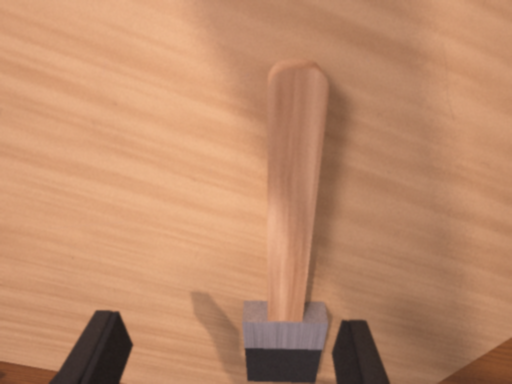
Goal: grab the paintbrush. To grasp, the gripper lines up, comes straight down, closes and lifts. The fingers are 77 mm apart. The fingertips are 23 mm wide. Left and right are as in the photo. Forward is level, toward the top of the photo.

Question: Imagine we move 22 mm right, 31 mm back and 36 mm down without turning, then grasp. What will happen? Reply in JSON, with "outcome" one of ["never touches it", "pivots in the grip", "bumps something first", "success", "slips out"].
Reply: {"outcome": "success"}

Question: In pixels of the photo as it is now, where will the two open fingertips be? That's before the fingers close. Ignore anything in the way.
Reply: (209, 297) and (357, 302)

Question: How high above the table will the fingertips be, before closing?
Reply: 6 mm

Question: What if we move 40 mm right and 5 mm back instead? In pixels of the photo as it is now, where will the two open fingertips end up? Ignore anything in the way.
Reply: (236, 339) and (442, 347)
